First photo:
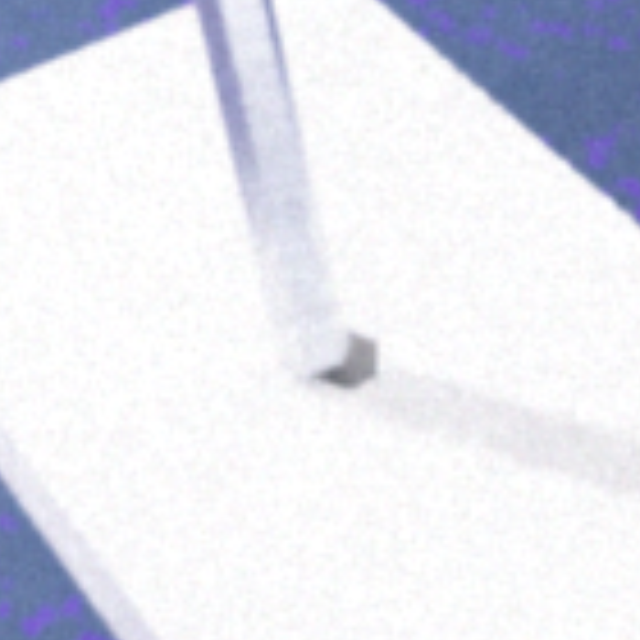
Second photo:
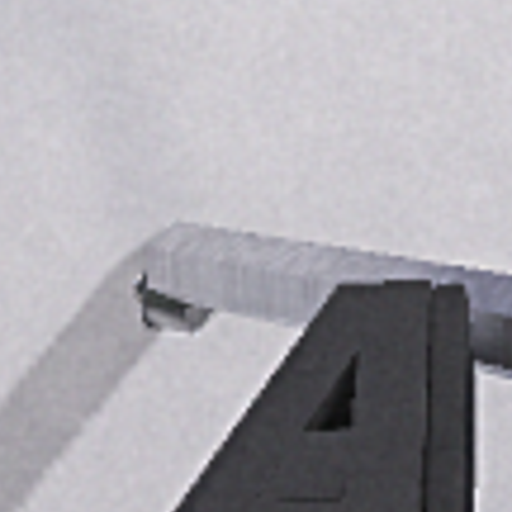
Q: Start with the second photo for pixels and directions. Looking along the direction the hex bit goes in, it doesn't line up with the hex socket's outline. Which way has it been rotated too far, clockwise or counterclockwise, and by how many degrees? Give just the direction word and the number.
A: clockwise 14
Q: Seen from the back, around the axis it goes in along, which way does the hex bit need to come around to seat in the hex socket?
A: Counterclockwise
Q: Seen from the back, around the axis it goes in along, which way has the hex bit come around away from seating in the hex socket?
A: Clockwise
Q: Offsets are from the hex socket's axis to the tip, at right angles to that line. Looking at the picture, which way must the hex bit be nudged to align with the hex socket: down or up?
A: Down
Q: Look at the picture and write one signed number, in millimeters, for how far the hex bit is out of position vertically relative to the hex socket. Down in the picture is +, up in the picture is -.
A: -2.2 mm
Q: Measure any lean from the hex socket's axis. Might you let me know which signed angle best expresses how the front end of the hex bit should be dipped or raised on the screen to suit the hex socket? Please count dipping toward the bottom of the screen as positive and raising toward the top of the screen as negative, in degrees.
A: -6°
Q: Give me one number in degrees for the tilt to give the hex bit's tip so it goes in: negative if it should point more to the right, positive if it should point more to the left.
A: -19°
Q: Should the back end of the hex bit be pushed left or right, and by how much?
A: Left, 19°
